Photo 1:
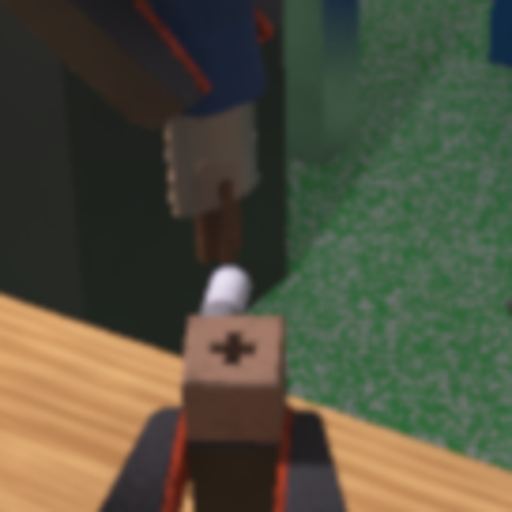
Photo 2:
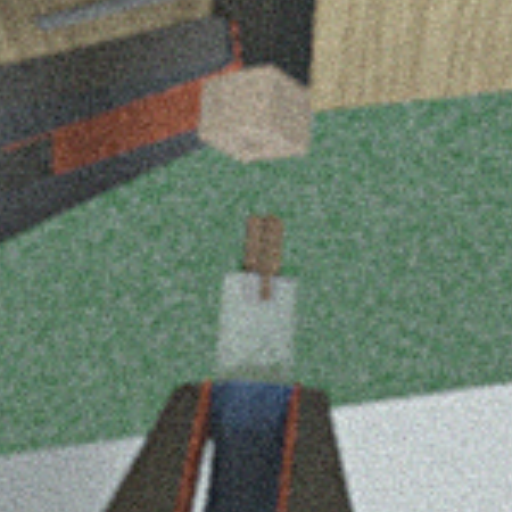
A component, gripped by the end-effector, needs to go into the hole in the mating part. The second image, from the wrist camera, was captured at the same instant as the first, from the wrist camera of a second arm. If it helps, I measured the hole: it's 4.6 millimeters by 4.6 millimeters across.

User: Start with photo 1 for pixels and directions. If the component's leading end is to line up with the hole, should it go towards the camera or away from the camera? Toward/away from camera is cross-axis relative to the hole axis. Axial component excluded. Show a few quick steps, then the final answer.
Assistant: Photo 1: tip at [219, 253], hole at [233, 348]
Photo 2: tip at [265, 218], hole at [253, 147]
Let g be the gap along the axis, d the offset away from photo 1's camera, and s the offset to the right in photo 1
s ≈ -0.8 mm
In photo 1 it looks 9.3 mm out along the axis: 0.7 g + 0.71 d = 9.3
In photo 2 it looks 8.4 mm out along the axis: 0.95 g - 0.21 d + 0.24 s = 8.4
Solving: g = 9.8 mm, d = 3.4 mm
Answer: towards
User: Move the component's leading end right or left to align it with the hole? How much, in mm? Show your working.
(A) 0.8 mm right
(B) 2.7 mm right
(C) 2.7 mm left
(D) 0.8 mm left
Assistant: Tip at [219, 253], hole at [233, 348]
Gap along the axis ≈ 9.8 mm
Pushed straight in, it lands at [224, 325]
Its miss has a component of 7.6 px left
Scale that way ≈ 9.94 px/mm
Offset = 7.6 / 9.94 = 0.8 mm
Answer: A
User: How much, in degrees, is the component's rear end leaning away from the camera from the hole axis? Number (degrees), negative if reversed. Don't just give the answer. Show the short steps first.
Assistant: Tip at [219, 253]
20 mm back along its center line: [208, 85]
If it were straight, that would be at [208, 85]
The difference has a component of 0.0 px towards the camera
At about 6.36 px/mm, that's 0.0 / 6.36 = 0.0 mm
Its rear end leans asin(0.0 / 20) = 0° that way
Answer: 0
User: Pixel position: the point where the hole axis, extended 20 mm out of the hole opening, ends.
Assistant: [224, 193]
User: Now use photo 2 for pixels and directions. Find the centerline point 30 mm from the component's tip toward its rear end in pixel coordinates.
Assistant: [246, 475]
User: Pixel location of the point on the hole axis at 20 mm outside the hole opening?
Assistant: [241, 305]
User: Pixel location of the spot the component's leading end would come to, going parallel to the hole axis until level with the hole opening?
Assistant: [270, 141]
